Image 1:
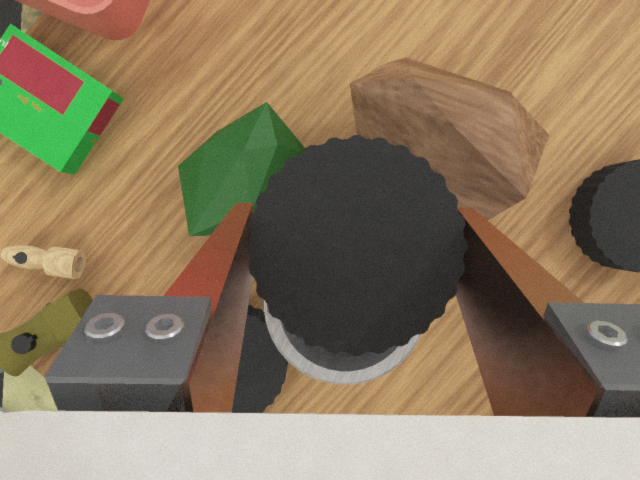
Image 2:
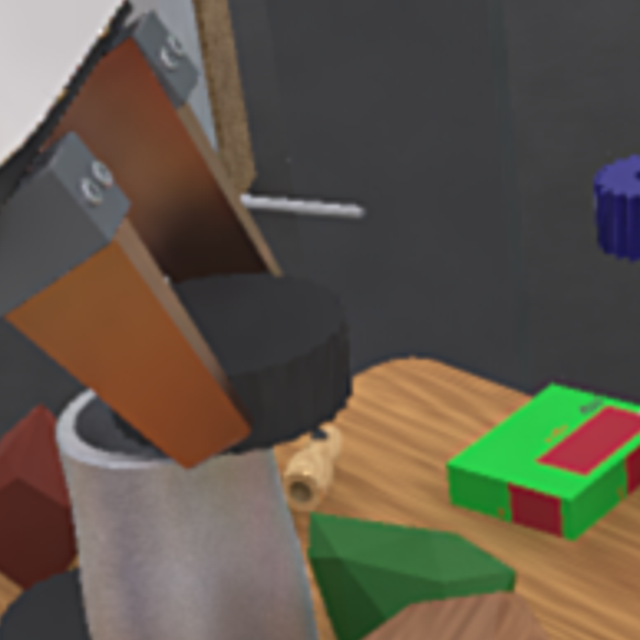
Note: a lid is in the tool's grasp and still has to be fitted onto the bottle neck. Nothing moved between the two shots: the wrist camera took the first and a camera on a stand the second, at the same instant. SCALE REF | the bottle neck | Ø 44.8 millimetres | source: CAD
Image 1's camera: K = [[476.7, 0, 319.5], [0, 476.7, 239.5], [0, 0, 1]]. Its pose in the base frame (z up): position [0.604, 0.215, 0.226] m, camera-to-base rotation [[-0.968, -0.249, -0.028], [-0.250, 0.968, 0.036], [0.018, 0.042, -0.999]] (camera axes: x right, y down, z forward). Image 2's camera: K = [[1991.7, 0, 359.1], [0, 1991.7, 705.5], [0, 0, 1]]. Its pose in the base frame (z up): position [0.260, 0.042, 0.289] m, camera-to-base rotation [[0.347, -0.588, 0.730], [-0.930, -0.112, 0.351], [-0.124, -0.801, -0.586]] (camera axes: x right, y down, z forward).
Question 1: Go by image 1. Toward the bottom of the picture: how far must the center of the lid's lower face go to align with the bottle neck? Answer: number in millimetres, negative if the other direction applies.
16.5

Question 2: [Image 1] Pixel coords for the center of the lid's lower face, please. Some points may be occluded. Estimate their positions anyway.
[352, 244]

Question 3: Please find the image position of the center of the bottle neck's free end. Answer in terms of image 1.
[346, 304]

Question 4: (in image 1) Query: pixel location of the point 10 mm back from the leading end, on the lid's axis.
[354, 245]

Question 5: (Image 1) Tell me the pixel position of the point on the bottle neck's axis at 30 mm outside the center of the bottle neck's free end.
[356, 330]

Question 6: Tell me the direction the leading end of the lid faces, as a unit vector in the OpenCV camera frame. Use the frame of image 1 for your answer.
[0.00, -0.01, 1.00]

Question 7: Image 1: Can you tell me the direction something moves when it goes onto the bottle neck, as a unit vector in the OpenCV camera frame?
[-0.02, -0.04, 1.00]

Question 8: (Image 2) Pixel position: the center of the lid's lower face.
[232, 398]

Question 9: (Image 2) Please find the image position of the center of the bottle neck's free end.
[159, 411]

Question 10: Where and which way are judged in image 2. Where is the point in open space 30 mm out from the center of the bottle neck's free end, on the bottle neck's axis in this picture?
[132, 279]

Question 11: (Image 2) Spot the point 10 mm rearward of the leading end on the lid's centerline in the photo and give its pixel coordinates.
[226, 354]

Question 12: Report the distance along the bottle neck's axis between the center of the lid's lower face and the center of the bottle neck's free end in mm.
2.5 mm

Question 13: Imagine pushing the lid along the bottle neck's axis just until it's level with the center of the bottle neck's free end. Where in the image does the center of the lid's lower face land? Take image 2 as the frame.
[234, 409]

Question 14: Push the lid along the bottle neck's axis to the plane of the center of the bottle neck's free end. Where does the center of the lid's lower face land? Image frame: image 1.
[351, 243]
